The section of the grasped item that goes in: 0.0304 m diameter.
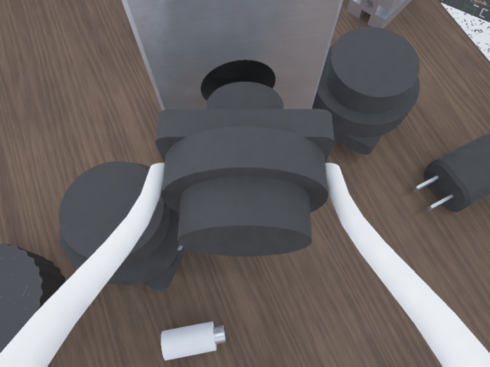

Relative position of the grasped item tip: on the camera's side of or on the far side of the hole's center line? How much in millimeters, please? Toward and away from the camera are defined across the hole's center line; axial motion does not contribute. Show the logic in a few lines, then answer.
Leading end at (244, 104), hole at (238, 86)
Gap along the axis ≈ 12.7 mm
Pushed straight in, it lands at (239, 78)
Its miss has a component of 7.1 px towards the camera
Scale that way ≈ 1.5 px/mm
Offset = 7.1 / 1.5 = 4.7 mm
=> camera's side, 4.7 mm
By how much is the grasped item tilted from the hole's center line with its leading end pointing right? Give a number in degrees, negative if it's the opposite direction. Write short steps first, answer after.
Leading end at (244, 104)
50 mm back along its center line: (244, 227)
If it were straight, that would be at (268, 225)
The difference has a component of 23.8 px left
At about 2.89 px/mm, that's 23.8 / 2.89 = 8.2 mm
Its rear end leans asin(8.2 / 50) = 9° that way, so its leading end points right
=> 9
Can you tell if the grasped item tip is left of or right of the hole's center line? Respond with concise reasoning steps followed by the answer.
Leading end at (244, 104), hole at (238, 86)
Gap along the axis ≈ 12.7 mm
Pushed straight in, it lands at (239, 78)
Its miss has a component of 2.8 px right
Scale that way ≈ 2.42 px/mm
Offset = 2.8 / 2.42 = 1.2 mm
=> right
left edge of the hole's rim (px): (201, 93)
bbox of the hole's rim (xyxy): [200, 59, 275, 107]
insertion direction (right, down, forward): [-0.17, -0.91, 0.37]
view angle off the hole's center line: 54 deg
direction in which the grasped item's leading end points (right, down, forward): [0.00, -0.93, 0.38]
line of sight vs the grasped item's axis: 56 deg
